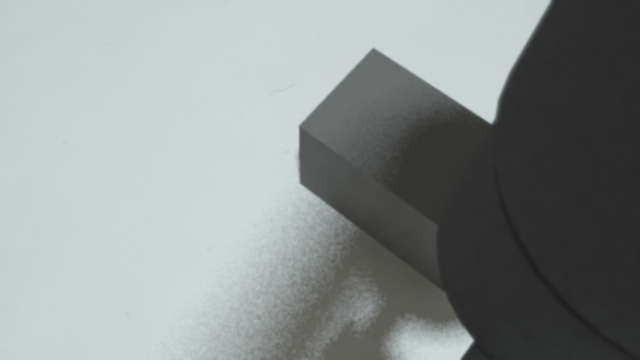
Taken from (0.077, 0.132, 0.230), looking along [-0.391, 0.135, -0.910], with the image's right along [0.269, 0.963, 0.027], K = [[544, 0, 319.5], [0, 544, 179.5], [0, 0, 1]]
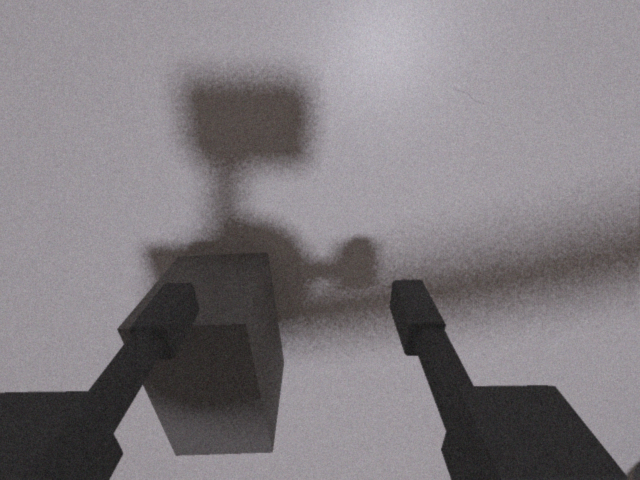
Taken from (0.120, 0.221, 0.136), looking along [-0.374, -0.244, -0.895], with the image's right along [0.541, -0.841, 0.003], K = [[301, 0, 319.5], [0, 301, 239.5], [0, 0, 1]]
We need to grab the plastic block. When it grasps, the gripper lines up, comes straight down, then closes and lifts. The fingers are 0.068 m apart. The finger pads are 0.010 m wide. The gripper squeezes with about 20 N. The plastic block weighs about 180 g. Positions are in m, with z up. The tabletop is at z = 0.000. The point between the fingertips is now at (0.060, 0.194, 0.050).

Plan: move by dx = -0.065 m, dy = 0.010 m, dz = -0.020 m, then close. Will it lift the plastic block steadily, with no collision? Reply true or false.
true

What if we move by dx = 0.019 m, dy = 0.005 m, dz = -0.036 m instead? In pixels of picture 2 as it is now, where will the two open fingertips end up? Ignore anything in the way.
(233, 209) and (391, 207)

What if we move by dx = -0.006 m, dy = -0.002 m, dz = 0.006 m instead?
(189, 321) and (388, 318)

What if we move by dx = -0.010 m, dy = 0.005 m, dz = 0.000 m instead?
(173, 310) and (361, 307)

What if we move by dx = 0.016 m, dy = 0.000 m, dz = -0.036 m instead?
(241, 222) and (396, 219)
